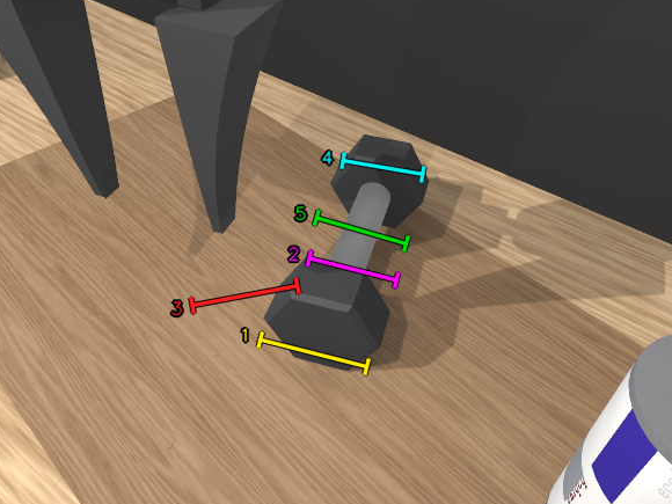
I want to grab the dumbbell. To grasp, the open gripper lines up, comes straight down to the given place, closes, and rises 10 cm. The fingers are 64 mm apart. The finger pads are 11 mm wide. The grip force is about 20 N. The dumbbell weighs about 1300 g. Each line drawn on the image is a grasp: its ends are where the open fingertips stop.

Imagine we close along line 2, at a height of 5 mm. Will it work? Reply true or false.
true
